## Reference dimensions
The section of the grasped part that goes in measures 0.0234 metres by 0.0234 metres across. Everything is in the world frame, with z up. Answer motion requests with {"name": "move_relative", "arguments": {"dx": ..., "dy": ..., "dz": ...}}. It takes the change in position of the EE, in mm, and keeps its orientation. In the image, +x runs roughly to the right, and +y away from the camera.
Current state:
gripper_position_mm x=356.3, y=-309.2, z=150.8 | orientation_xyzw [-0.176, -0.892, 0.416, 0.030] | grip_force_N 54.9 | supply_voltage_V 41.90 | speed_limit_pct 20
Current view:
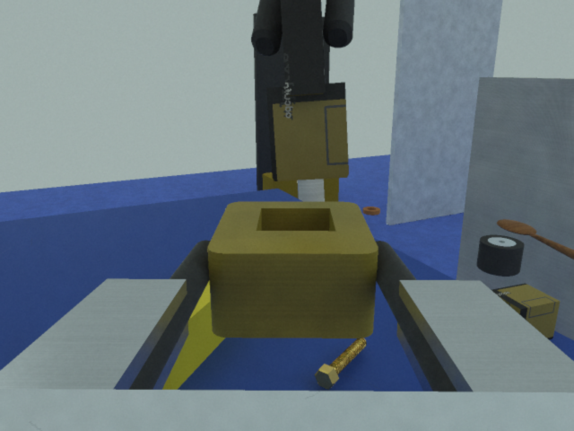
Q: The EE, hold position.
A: {"name": "move_relative", "arguments": {"dx": 0.0, "dy": 0.0, "dz": 0.0}}
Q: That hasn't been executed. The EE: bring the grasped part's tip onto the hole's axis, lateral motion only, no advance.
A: {"name": "move_relative", "arguments": {"dx": -5.2, "dy": 0.9, "dz": 0.0}}
